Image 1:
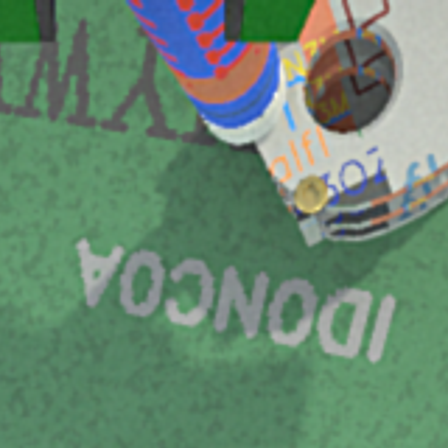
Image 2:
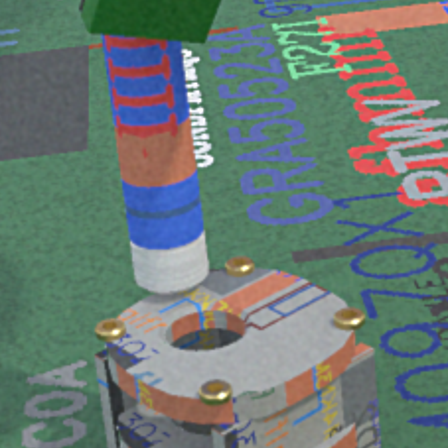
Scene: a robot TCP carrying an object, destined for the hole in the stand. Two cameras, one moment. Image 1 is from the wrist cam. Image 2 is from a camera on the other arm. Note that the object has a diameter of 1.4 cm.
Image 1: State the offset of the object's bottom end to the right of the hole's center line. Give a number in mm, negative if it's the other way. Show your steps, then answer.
Leading end at [244, 96], hole at [348, 79]
Gap along the axis ≈ 1.9 mm
Pushed straight in, it lands at [245, 100]
Its miss has a component of 106.6 px to the left
Scale that way ≈ 6.61 px/mm
Offset = 106.6 / 6.61 = 16.1 mm
=> -16.1
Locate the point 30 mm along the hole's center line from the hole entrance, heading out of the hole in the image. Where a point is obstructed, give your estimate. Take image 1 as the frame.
[341, 1]
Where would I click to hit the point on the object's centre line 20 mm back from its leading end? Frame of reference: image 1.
[223, 51]
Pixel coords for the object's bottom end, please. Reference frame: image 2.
[172, 278]
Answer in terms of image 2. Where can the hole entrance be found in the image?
[205, 326]
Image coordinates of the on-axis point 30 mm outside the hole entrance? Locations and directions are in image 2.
[187, 174]
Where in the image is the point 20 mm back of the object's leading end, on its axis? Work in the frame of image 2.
[160, 182]
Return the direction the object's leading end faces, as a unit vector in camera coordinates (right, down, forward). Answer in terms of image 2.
[0.11, 0.94, 0.31]
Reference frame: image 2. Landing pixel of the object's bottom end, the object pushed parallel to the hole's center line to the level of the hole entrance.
[173, 287]
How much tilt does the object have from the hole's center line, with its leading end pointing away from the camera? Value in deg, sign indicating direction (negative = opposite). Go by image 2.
0
